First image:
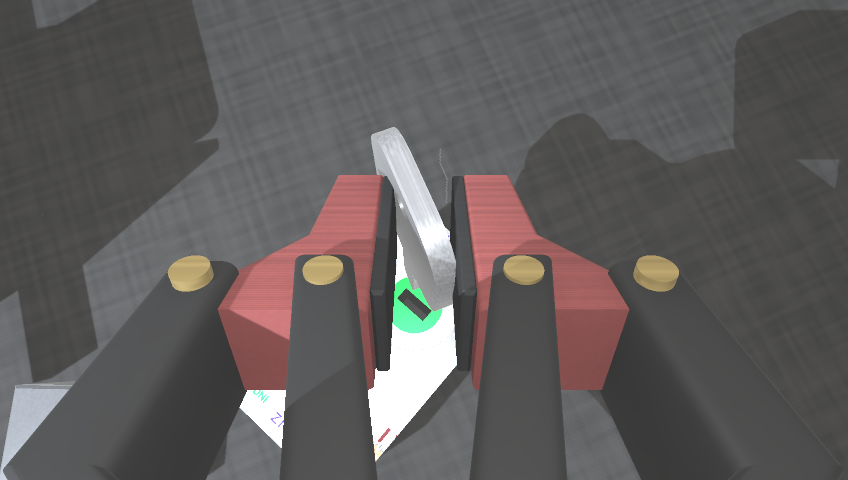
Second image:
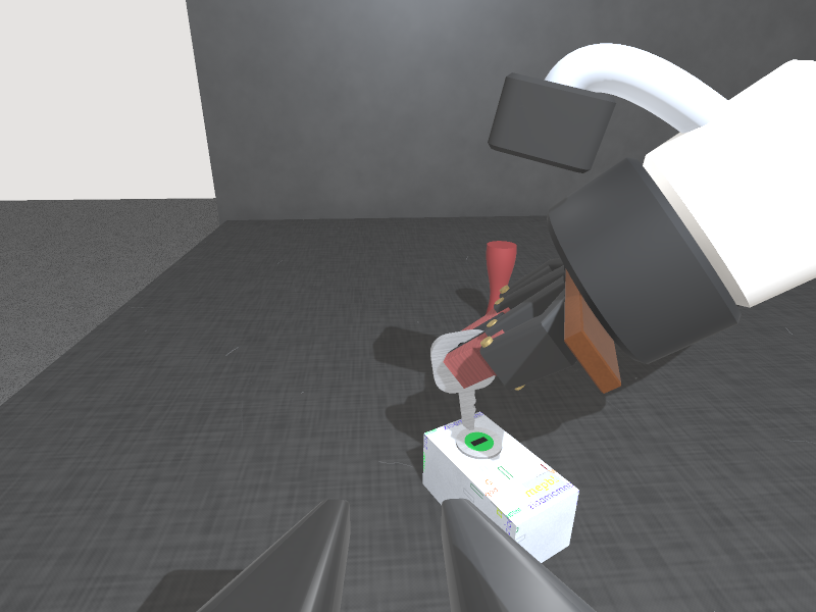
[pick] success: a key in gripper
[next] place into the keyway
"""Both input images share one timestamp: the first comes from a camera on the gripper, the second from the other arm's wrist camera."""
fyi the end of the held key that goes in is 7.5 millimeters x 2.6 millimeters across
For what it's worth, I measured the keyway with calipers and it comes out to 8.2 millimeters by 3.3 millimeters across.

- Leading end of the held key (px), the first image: [416, 283]
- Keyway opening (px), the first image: [414, 304]
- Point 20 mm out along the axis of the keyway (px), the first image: [414, 294]
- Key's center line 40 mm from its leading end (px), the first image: [412, 209]
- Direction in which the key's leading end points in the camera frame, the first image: [0.00, 0.36, 0.93]
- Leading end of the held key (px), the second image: [471, 428]
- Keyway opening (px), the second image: [479, 441]
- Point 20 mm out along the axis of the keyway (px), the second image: [481, 404]
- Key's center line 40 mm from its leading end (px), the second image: [462, 350]
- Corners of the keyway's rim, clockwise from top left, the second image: [469, 442], [483, 436], [488, 440], [474, 446]
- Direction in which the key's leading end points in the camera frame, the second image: [0.15, 0.92, 0.36]
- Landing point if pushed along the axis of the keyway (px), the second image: [470, 439]
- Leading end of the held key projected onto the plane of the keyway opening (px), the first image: [416, 287]

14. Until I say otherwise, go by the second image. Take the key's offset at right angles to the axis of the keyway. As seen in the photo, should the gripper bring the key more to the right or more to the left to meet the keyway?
It should bring it more to the right.

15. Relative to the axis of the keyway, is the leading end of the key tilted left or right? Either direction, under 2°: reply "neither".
Right

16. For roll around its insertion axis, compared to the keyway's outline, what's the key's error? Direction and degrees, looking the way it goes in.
Clockwise 27°

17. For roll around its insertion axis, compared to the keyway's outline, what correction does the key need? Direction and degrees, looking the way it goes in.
Counterclockwise 27°

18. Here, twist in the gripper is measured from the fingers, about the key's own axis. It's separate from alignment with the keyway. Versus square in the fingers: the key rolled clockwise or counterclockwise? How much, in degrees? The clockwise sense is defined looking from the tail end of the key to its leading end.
Counterclockwise, 22°

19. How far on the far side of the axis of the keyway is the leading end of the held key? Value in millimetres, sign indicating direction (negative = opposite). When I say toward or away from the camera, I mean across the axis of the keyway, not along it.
0.9

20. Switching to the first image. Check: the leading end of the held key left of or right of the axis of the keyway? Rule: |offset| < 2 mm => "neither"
neither
